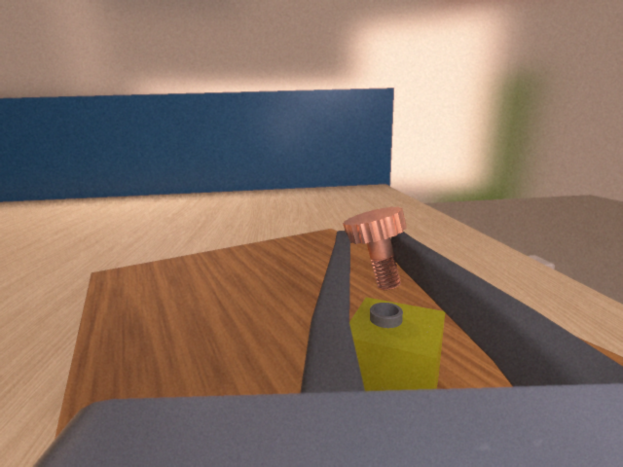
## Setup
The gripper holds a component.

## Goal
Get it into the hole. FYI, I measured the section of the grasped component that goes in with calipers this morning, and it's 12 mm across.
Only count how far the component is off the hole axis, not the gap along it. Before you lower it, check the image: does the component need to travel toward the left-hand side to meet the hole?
Yes
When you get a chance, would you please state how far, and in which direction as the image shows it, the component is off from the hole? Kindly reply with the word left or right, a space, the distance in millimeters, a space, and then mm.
right 1.0 mm
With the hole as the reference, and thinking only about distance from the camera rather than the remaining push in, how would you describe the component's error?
Closer to the camera than the target
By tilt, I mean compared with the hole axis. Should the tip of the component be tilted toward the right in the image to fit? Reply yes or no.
no
